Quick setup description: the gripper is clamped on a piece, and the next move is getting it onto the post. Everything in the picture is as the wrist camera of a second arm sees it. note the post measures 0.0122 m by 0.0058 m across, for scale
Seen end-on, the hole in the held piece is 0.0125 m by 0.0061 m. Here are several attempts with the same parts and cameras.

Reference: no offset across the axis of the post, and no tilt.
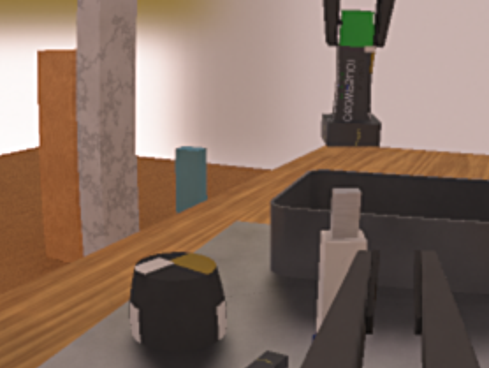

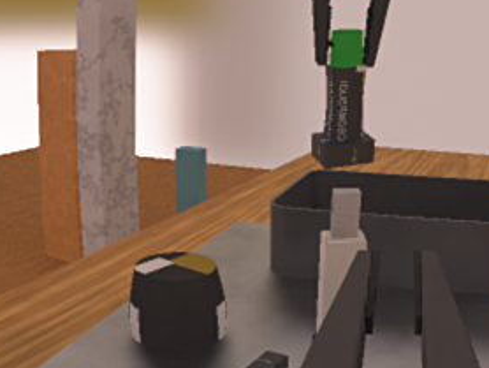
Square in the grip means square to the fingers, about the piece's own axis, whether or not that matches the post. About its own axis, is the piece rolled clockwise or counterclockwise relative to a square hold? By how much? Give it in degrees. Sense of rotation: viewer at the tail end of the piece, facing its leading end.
Counterclockwise, 11.7°
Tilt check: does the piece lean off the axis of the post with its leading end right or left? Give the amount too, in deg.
Right, 0.9°
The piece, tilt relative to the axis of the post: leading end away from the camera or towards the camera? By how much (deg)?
Away, 4.2°
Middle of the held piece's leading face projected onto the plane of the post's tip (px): (340, 191)
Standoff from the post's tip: 15.5 mm

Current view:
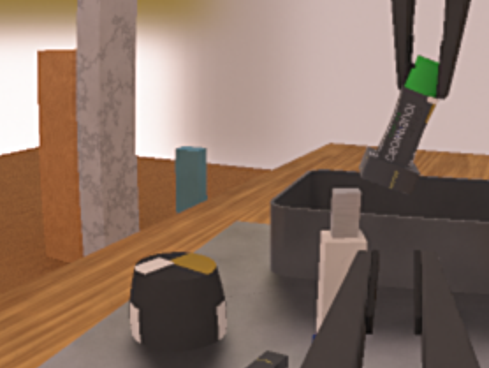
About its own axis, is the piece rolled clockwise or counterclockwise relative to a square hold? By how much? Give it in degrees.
Counterclockwise, 31.4°
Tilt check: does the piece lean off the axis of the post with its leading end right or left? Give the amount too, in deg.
Left, 17.3°
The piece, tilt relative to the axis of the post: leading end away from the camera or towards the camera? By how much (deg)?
Towards, 4.4°
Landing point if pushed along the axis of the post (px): (383, 195)
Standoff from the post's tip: 6.9 mm

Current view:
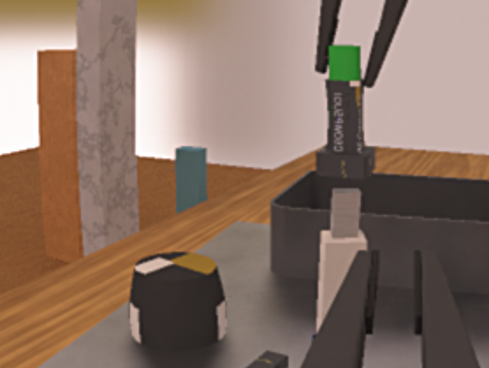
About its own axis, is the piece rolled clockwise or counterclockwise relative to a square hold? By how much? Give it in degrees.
Counterclockwise, 0.4°
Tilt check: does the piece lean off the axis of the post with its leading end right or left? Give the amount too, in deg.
Right, 4.0°
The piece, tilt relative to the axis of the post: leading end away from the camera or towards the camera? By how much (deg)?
Towards, 2.2°
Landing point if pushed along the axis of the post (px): (345, 186)
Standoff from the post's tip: 7.1 mm

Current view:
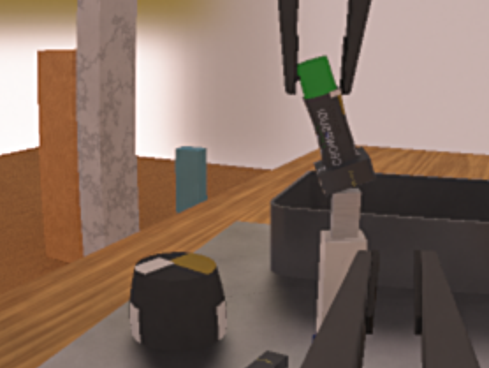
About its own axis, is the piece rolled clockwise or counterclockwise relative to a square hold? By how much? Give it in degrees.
0.0°
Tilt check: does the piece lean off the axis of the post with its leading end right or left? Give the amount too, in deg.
Right, 18.8°
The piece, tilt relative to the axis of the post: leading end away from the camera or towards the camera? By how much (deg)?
Away, 4.2°
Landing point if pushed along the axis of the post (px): (347, 190)
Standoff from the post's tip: 4.7 mm

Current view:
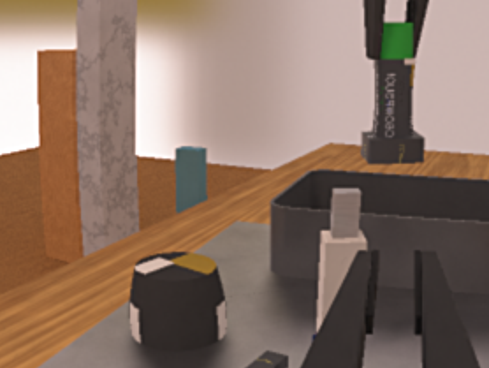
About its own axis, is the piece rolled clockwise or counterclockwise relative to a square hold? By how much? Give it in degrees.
Clockwise, 24.6°
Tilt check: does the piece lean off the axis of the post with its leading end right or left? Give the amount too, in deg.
Right, 2.7°
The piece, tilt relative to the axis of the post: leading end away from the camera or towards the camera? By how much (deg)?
Towards, 4.0°
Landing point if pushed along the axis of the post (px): (388, 203)
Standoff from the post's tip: 20.7 mm

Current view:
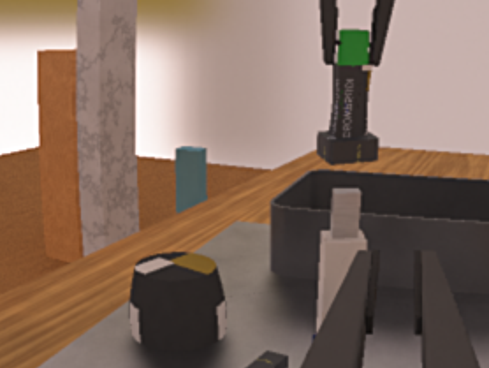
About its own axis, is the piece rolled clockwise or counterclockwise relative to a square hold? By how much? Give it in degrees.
Counterclockwise, 12.9°
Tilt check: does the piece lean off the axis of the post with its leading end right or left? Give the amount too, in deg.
0.0°
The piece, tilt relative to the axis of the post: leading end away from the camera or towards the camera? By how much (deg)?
0.0°
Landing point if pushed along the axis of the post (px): (344, 187)
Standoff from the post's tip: 14.5 mm

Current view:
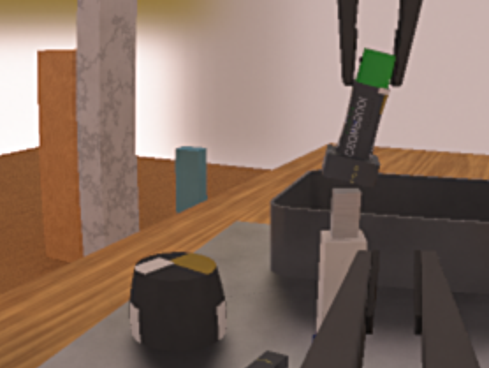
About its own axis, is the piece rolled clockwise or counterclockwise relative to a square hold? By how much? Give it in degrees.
Clockwise, 9.5°
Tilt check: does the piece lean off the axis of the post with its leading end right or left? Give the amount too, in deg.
Left, 10.7°
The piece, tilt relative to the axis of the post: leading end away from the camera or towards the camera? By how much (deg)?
Towards, 3.8°
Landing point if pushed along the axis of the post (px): (346, 190)
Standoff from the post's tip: 7.0 mm
